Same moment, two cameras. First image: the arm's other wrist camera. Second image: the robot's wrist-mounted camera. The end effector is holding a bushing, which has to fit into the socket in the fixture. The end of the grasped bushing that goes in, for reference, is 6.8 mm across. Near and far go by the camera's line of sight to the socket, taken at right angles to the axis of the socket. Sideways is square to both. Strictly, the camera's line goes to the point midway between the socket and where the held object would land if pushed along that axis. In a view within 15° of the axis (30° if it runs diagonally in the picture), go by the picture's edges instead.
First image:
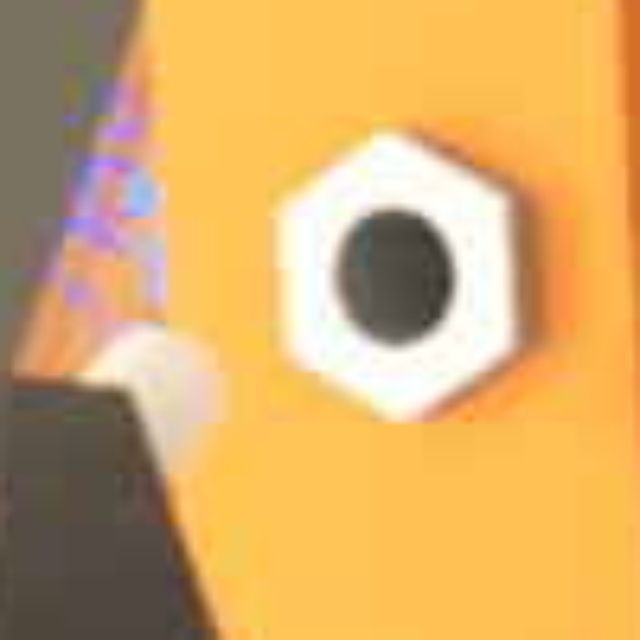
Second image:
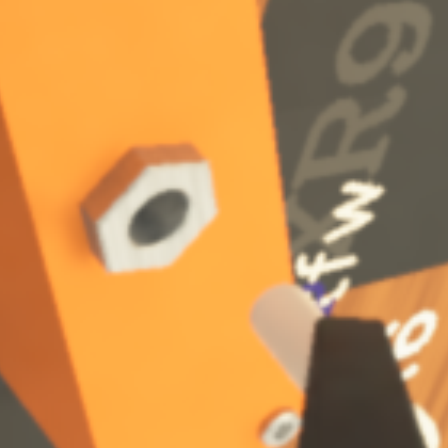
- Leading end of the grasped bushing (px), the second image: [279, 312]
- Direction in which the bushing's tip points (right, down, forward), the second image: [-0.40, -0.42, 0.82]

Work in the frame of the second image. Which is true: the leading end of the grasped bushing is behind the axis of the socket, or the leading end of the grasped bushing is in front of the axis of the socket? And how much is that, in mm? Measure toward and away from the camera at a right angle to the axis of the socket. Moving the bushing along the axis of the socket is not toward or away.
3.7 mm in front

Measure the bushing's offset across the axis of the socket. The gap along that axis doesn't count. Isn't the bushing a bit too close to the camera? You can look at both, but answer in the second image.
Yes

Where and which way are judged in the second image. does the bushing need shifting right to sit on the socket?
no

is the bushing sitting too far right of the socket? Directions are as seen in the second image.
yes
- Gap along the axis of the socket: 22.6 mm
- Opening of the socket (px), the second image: [160, 219]
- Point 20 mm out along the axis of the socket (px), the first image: [210, 299]
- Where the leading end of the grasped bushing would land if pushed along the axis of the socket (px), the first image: [373, 355]
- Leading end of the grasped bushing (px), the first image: [164, 387]
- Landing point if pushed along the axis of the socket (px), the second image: [166, 187]
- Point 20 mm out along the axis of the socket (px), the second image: [257, 330]
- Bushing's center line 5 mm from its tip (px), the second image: [297, 334]
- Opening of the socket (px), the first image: [392, 277]

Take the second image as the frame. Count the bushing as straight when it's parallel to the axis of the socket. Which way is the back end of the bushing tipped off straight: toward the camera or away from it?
The back end is tipped toward the camera.

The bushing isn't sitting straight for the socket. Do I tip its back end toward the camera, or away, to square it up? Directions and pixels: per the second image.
Away

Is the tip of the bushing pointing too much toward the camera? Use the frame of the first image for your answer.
No

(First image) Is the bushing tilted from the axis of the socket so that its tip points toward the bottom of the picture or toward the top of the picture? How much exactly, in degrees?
20° up

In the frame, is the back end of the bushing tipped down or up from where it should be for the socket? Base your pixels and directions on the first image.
down
